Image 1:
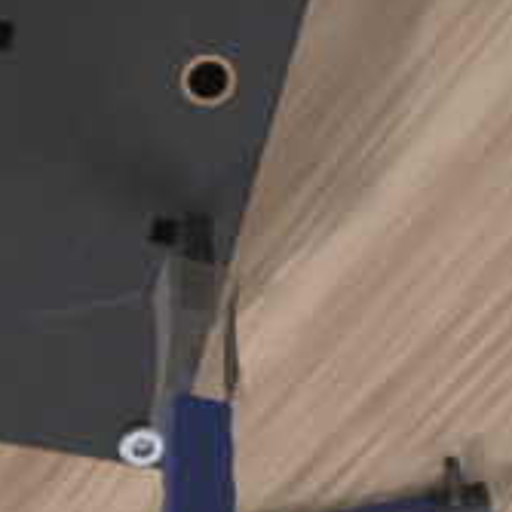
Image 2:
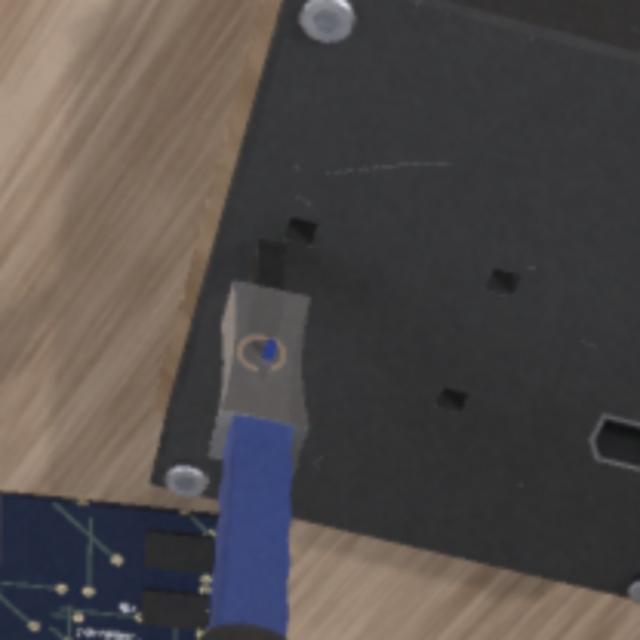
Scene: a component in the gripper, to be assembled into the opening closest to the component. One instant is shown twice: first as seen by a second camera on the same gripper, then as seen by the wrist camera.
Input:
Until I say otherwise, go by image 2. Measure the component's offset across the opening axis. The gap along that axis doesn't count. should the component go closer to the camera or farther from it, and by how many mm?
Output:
closer to the camera, 2.9 mm
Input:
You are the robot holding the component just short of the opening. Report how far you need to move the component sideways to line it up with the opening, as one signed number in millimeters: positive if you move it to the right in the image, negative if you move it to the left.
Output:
+4.0 mm
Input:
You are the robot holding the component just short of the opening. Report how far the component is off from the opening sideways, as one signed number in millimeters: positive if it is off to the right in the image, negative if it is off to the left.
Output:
-4.0 mm
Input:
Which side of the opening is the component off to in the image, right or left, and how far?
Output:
Left, 4.0 mm
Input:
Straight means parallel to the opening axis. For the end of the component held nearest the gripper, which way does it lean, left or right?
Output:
right
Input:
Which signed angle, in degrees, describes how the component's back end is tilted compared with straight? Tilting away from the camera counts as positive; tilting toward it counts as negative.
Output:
-7°
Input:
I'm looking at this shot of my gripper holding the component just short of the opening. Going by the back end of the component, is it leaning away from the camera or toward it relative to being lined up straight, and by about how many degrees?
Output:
Toward the camera, 7°
